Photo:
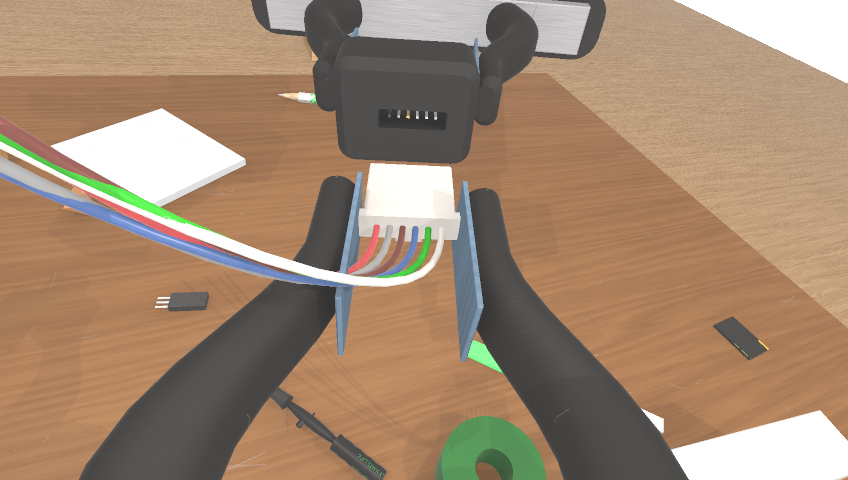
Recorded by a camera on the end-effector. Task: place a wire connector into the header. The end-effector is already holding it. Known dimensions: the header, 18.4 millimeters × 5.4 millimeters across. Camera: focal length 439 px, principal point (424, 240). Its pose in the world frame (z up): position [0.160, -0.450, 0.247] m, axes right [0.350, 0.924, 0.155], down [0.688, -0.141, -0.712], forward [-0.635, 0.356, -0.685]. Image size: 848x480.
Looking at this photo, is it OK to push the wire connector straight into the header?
Yes. It's lined up and straight, so slide it straight in.
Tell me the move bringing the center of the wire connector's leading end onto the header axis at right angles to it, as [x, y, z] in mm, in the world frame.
[0.0, 0.1, 0.0]
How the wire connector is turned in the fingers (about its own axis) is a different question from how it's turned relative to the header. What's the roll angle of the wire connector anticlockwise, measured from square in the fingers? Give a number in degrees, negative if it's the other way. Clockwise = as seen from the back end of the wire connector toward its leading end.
+3
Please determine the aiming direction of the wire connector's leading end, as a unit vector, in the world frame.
[-0.94, 0.35, -0.01]
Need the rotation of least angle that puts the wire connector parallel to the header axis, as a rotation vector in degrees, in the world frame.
[0, 0, 0]
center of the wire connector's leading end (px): (410, 173)
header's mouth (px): (412, 120)
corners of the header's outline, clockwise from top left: (377, 108), (447, 112), (446, 130), (378, 127)
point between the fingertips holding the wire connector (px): (409, 205)
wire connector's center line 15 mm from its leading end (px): (409, 216)
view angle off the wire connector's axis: 35°
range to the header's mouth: 12.1 cm
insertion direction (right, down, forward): [-0.01, -0.69, 0.73]
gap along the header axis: 25 mm
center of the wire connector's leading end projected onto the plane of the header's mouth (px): (412, 119)
